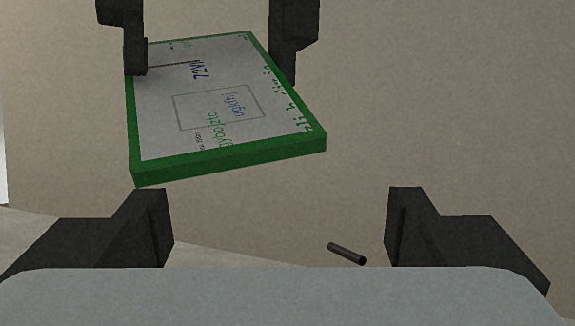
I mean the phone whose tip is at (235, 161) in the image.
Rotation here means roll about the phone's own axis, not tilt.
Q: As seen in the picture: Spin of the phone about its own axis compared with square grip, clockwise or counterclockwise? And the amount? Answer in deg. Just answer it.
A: counterclockwise, 15 degrees
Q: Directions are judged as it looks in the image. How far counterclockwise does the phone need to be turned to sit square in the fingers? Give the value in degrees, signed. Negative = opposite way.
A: -15
